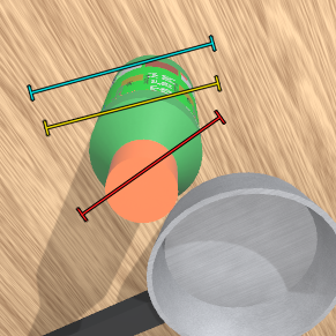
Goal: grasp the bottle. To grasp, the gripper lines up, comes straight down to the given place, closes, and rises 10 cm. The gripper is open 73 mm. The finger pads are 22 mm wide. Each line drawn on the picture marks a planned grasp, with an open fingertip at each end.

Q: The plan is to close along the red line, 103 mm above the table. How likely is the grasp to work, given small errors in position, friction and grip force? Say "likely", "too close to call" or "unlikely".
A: likely
